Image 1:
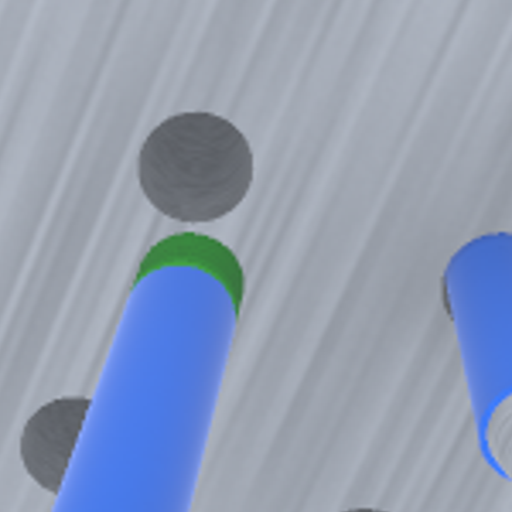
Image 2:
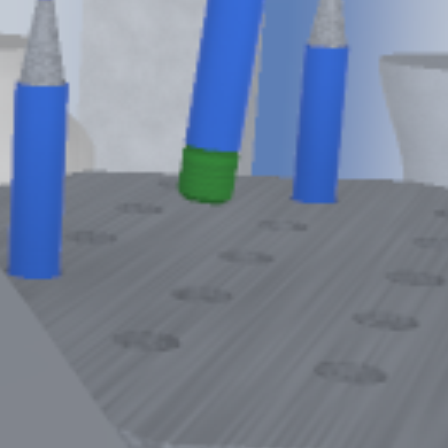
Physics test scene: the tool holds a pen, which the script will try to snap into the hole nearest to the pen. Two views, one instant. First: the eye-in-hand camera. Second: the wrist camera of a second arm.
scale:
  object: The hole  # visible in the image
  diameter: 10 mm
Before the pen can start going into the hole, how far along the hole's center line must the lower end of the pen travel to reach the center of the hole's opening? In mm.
14.6 mm
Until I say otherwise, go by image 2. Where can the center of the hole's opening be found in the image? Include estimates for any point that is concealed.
[200, 294]
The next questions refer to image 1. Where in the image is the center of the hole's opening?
[195, 167]
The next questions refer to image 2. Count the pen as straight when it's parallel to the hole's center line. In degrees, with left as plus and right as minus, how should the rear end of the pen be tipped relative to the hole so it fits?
+5°
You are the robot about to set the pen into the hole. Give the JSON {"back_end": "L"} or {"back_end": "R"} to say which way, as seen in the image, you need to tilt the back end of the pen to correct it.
{"back_end": "L"}
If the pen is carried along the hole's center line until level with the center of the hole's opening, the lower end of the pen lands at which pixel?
[197, 286]
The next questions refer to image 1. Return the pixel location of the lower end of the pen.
[191, 279]
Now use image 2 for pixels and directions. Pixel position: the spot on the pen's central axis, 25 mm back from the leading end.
[228, 45]
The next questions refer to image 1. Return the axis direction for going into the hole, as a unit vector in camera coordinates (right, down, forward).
[0.08, -0.43, 0.90]
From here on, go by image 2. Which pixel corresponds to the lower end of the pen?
[203, 199]
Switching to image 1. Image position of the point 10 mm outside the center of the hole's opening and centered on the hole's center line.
[193, 204]
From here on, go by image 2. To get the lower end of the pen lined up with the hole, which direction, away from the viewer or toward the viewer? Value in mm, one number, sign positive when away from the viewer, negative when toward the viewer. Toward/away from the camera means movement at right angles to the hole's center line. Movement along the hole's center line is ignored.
-4.9
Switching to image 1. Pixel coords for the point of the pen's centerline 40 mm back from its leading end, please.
[130, 480]
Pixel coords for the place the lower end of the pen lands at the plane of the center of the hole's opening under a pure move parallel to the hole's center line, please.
[194, 222]
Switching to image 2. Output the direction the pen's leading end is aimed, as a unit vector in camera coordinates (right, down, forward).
[-0.10, 0.96, 0.25]
